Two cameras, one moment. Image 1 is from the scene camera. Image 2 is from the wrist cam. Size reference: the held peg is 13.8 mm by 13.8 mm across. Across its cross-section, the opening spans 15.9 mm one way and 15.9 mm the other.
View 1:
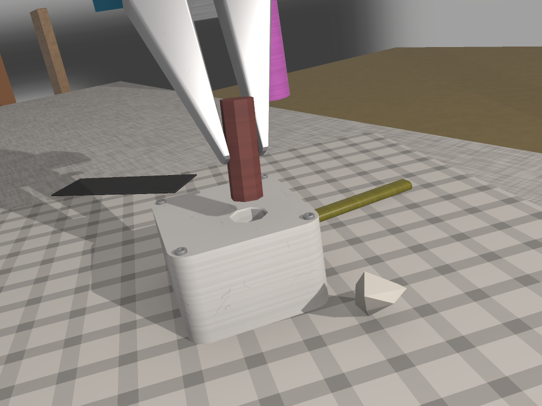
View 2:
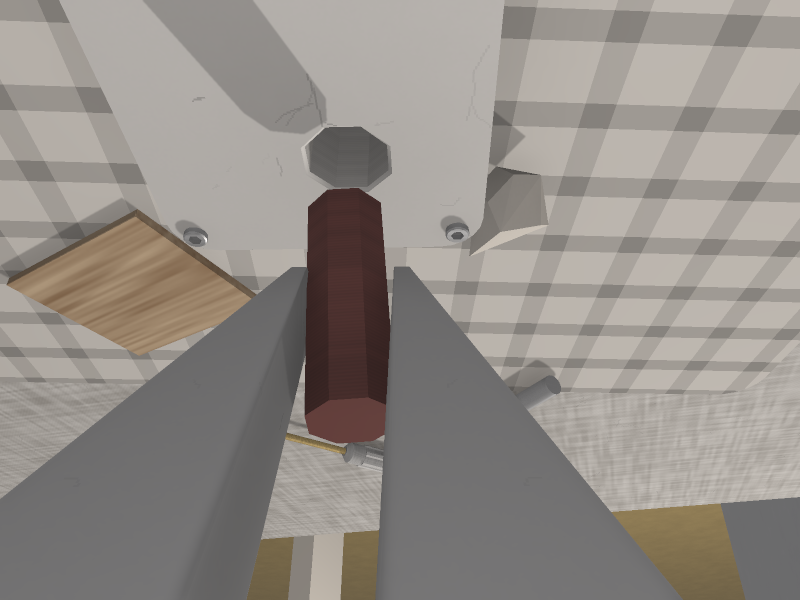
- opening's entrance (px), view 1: x=248, y=214
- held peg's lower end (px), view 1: x=247, y=197
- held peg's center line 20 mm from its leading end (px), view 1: x=242, y=154
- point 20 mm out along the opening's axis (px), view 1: x=241, y=174
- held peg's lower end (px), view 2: x=345, y=215
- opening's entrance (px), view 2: x=347, y=161
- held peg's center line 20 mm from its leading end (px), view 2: x=348, y=296
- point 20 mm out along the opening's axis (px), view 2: x=341, y=239
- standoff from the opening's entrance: 10.3 mm
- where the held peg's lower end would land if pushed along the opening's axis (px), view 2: x=348, y=177
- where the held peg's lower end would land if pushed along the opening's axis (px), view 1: x=250, y=217

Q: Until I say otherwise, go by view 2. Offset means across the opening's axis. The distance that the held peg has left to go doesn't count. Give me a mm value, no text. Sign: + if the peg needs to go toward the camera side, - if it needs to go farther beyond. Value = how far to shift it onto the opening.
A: 4.3

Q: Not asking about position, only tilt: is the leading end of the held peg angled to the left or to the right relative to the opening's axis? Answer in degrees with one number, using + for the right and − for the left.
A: -4

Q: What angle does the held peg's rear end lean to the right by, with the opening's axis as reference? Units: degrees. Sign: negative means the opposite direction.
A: 4

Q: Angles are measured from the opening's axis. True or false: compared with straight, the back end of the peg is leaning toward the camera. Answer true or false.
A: true

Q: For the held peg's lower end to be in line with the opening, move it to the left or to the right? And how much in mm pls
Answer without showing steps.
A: 0.4 mm left
